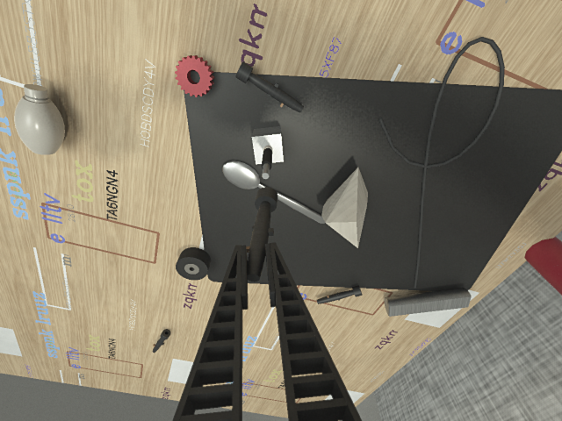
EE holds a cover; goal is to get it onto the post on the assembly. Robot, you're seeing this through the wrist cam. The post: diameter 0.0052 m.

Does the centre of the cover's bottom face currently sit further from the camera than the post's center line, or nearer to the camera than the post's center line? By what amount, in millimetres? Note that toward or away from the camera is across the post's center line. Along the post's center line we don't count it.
further, 1 mm
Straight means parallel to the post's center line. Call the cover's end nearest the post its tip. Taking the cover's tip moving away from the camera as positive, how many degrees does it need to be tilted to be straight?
10°
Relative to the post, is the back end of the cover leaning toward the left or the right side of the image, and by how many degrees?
Toward the left side, 4 degrees
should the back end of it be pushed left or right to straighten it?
right
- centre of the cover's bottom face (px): [267, 195]
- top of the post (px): [265, 176]
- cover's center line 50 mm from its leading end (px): [256, 257]
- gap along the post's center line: 26 mm
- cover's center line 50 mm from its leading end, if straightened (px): [263, 246]
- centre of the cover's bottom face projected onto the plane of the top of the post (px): [268, 177]
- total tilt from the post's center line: 10 degrees
